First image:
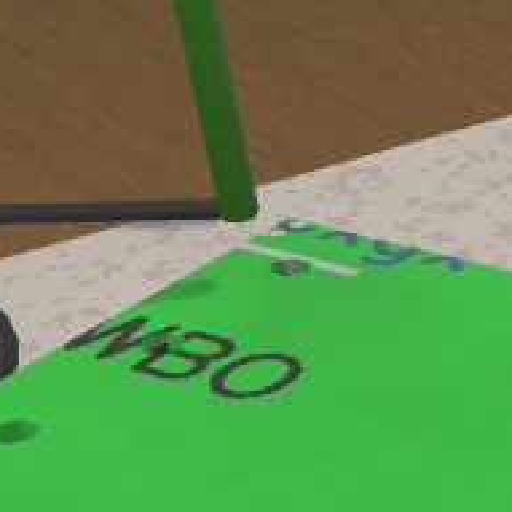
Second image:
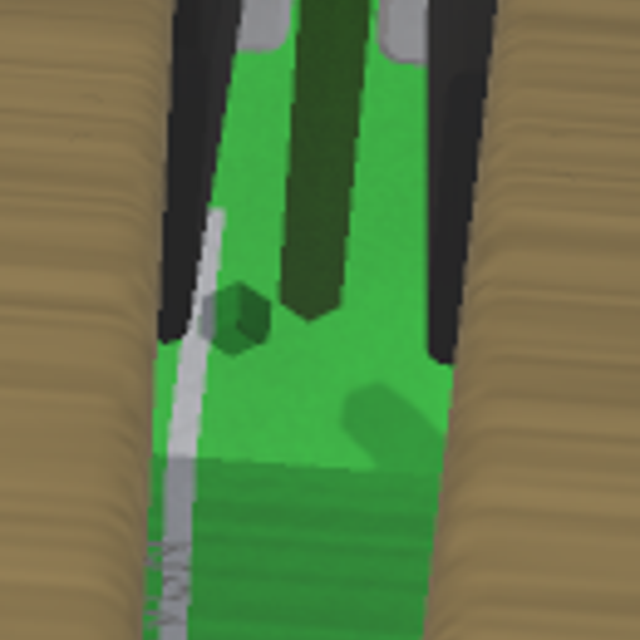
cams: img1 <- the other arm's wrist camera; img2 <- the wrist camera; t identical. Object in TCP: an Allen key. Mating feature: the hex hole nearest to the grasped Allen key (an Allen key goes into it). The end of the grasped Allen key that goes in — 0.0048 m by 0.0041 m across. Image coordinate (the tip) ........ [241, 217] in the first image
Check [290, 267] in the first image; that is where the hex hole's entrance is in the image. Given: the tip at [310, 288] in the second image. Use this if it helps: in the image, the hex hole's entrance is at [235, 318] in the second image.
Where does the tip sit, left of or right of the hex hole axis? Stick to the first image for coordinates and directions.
Left

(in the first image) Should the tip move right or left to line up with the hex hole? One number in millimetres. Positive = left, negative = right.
-5

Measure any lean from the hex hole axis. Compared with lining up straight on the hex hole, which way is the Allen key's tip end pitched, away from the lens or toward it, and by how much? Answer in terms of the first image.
Toward the lens, 4.4°

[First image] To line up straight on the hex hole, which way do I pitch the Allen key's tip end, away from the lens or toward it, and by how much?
Away from the lens, 4.4°

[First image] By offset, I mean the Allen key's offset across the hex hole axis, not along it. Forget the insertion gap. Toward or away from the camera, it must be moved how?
Away from the camera

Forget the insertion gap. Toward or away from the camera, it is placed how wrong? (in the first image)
Too much toward the camera
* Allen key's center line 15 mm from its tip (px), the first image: [214, 92]
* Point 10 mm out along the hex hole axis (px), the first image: [282, 189]
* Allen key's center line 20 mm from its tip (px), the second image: [324, 126]
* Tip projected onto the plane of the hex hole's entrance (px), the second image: [305, 358]
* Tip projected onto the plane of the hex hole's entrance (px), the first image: [248, 278]
